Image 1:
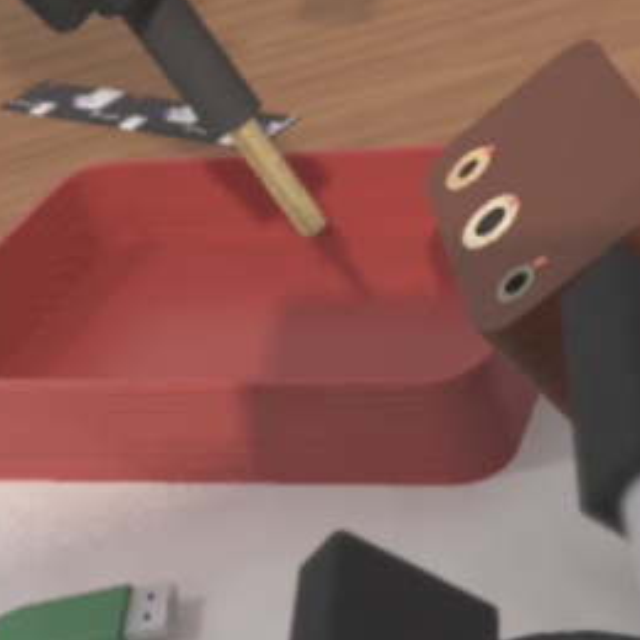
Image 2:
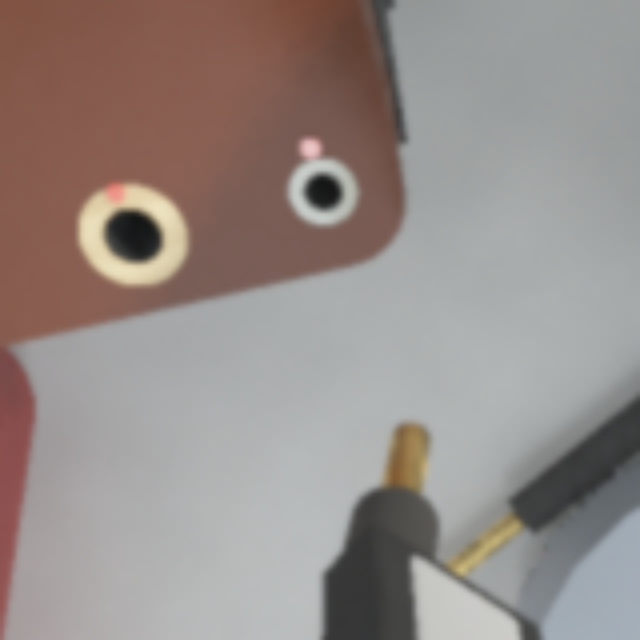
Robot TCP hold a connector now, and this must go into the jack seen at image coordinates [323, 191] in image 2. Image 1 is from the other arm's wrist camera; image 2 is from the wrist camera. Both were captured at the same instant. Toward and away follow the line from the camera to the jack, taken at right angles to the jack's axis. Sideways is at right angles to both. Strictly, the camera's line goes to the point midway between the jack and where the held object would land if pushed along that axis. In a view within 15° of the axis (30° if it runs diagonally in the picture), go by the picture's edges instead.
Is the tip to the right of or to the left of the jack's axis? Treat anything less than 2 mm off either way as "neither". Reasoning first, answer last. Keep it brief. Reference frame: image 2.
Tip at (411, 436), jack at (323, 191)
Gap along the axis ≈ 29.0 mm
Pushed straight in, it lands at (396, 300)
Its miss has a component of 64.1 px to the right
Scale that way ≈ 8.94 px/mm
Offset = 64.1 / 8.94 = 7.2 mm
So: right
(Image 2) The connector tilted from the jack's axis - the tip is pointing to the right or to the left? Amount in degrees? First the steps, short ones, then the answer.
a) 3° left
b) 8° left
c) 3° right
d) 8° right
Tip at (411, 436)
10 mm back along its center line: (402, 483)
If it were straight, that would be at (418, 495)
The difference has a component of 14.5 px to the left
At about 10.67 px/mm, that's 14.5 / 10.67 = 1.4 mm
Its tail end leans asin(1.4 / 10) = 8° that way, so its tip points to the right
So: d
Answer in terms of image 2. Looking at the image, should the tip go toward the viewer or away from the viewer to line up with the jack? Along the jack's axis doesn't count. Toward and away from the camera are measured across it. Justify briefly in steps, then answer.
Image 2: tip at (411, 436), jack at (323, 191)
Image 1: tip at (316, 229), jack at (515, 283)
Let g be the gap along the axis, d the offset away from image 2's camera, and s the offset to the right in image 2
s ≈ 7.2 mm
In image 2 it looks 23.1 mm out along the axis: 0.39 g + 0.92 d - 0.05 s = 23.1
In image 1 it looks 24.4 mm out along the axis: 0.87 g + 0.17 d - 0.45 s = 24.4
Solving: g = 29.2 mm, d = 13.1 mm
So: toward
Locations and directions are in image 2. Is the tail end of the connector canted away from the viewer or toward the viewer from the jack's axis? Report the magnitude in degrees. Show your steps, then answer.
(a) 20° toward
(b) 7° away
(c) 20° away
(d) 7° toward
If it were straight, the connector would be seen about 33° from end-on
It's seen about 26° from end-on
Its tail end leans 33 - 26 = 7° toward the viewer, so its tip points away from the viewer
So: d
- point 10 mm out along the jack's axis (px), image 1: (475, 240)
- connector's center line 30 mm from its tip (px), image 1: (178, 40)
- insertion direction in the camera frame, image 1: [0.56, 0.56, 0.61]
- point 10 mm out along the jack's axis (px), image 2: (324, 231)
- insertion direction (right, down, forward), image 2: [-0.10, -0.66, 0.75]
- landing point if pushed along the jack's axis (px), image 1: (449, 355)
